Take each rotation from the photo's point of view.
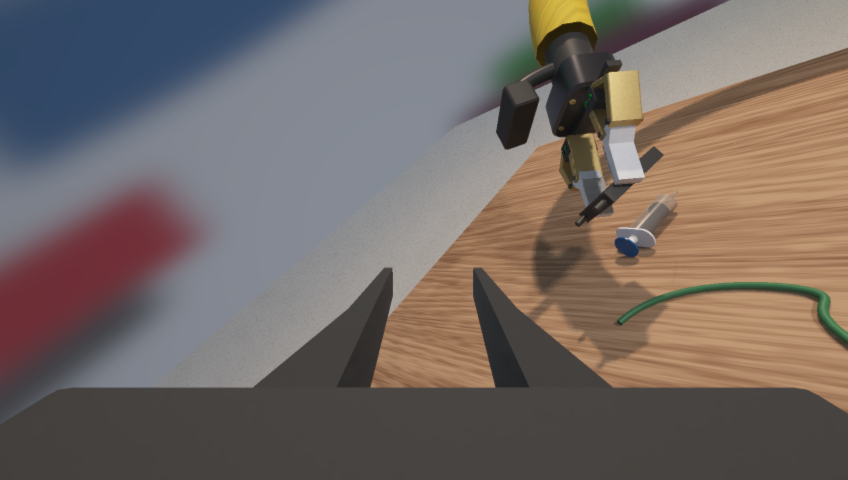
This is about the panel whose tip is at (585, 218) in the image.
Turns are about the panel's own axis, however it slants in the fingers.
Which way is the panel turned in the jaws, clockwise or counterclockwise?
clockwise
